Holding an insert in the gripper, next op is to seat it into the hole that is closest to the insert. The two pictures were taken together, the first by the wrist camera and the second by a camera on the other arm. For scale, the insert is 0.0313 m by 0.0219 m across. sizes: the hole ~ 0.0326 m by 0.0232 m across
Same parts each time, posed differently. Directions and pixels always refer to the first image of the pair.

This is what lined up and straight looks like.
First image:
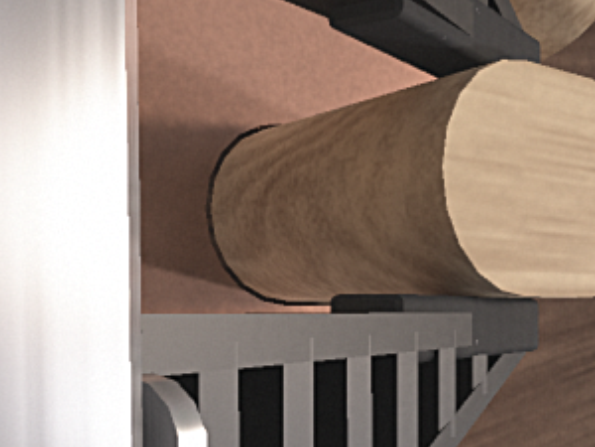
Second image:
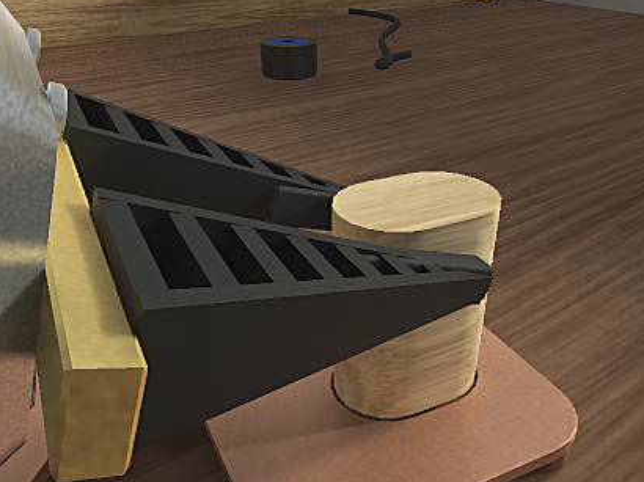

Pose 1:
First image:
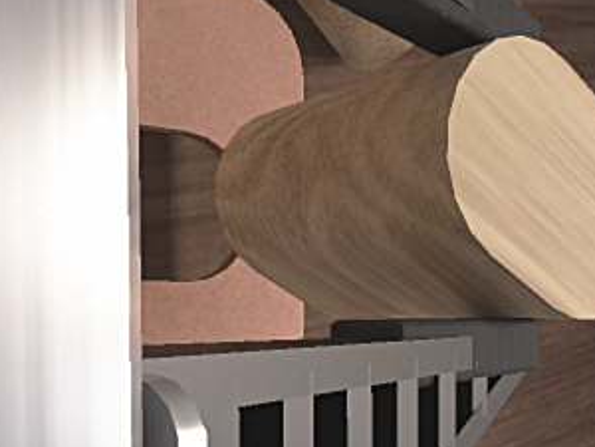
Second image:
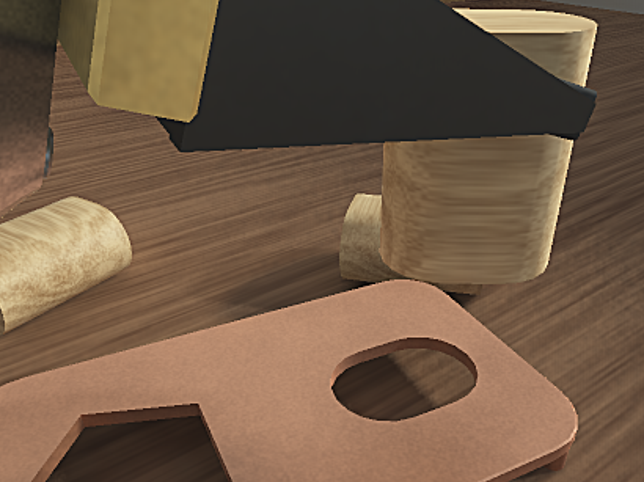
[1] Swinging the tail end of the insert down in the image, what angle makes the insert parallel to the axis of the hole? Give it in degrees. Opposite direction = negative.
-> 0

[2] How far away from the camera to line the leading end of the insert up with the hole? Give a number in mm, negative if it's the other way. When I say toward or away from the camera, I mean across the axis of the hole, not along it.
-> -7.4

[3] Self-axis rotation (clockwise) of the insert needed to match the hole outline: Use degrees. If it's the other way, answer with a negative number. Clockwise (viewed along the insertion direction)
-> -28
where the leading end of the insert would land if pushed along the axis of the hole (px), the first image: (208, 233)
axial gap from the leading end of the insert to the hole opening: 29.7 mm

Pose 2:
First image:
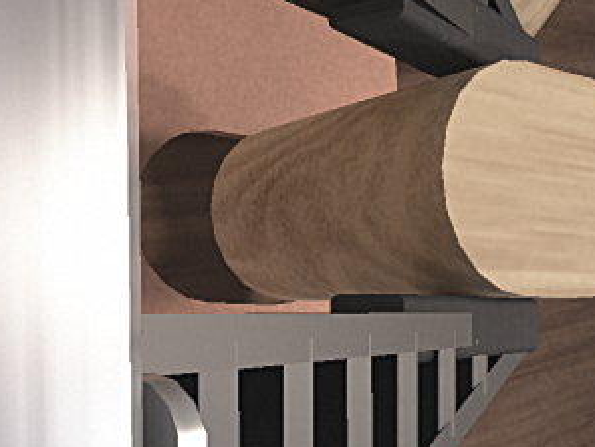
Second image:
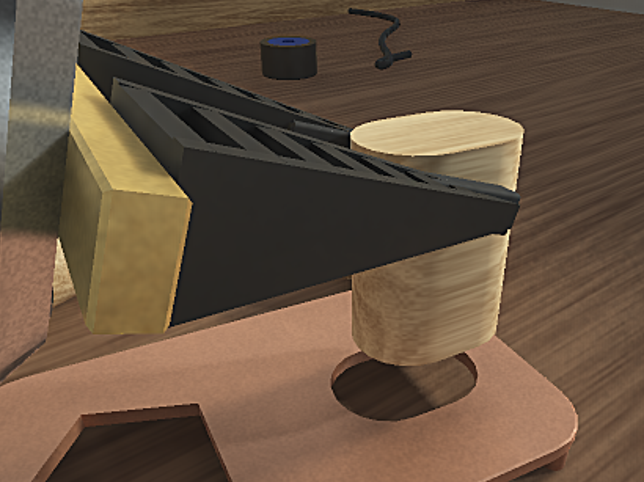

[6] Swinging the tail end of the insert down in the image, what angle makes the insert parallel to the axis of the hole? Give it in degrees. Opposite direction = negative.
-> 2

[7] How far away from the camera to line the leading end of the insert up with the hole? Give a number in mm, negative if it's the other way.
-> -4.2

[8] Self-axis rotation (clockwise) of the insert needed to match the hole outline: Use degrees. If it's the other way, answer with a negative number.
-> 1
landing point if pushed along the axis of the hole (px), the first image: (270, 221)
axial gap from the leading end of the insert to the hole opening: 11.5 mm

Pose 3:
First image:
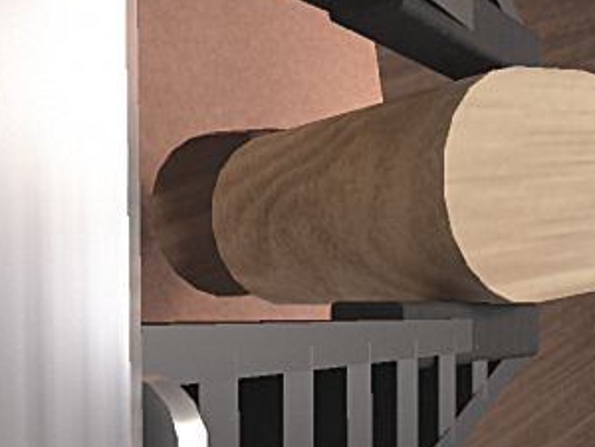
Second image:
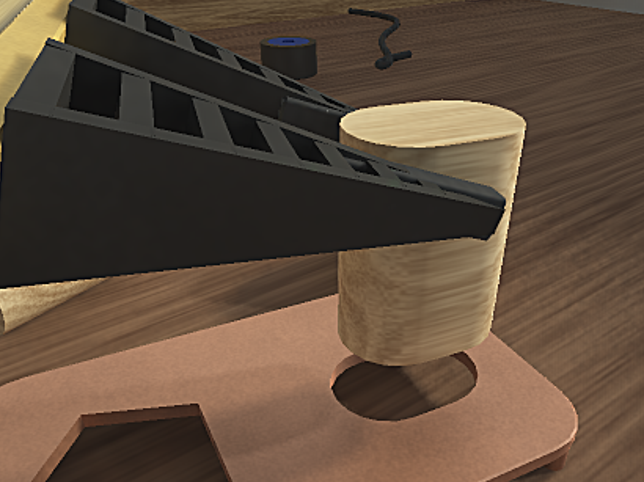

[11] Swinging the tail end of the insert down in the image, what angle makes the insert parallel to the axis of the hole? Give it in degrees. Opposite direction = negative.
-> 0

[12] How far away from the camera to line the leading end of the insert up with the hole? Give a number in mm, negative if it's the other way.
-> 0.0

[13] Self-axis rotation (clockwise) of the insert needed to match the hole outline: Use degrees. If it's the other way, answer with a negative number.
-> -3
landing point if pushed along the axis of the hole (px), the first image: (260, 226)
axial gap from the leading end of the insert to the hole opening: 14.6 mm

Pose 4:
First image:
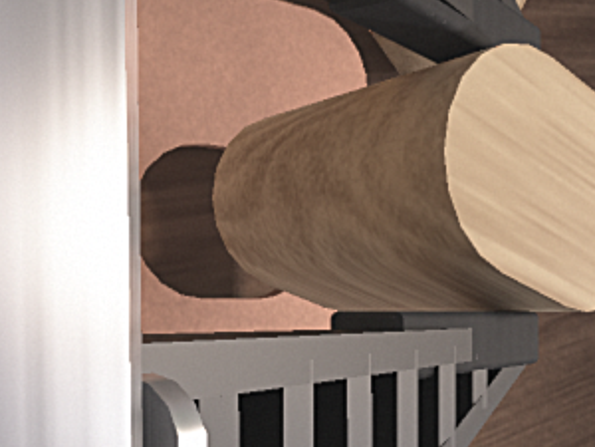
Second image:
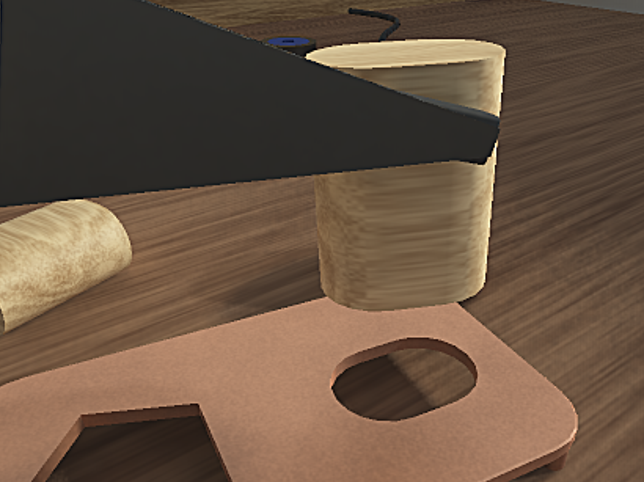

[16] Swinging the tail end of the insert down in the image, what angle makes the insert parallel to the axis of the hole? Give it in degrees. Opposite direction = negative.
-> 3

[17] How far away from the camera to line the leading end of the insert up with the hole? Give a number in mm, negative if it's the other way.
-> 2.1

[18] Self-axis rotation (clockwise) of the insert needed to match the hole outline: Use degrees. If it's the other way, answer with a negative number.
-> -18
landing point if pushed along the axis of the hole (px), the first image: (219, 222)
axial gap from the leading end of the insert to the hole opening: 25.0 mm
